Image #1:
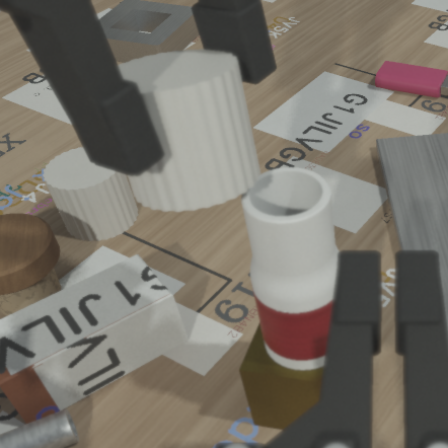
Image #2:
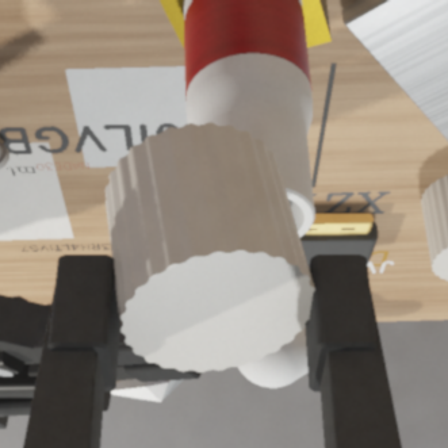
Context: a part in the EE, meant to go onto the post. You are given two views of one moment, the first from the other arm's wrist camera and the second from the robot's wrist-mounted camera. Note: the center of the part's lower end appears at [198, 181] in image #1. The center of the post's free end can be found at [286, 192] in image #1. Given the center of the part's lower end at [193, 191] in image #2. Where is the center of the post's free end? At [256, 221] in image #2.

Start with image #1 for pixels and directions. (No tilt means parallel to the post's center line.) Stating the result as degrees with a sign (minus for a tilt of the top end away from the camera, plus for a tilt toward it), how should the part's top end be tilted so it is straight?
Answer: +12°
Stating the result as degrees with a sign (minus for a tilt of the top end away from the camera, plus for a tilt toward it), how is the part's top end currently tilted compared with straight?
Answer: -12°
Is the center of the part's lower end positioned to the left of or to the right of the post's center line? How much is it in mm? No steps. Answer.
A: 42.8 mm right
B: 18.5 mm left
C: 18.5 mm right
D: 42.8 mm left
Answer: B
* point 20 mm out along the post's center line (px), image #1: [274, 114]
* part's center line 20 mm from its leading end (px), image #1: [174, 91]
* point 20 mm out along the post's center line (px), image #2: [263, 324]
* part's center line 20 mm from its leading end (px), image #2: [214, 291]
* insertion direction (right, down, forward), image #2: [-0.03, -0.89, 0.45]
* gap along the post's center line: 4.4 mm
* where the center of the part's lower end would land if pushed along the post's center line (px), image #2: [193, 168]
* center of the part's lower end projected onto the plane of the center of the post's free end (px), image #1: [202, 197]
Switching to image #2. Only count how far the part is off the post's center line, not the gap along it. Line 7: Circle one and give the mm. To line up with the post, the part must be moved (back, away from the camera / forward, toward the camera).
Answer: Back, away from the camera, 15.9 mm
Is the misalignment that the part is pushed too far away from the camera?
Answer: No
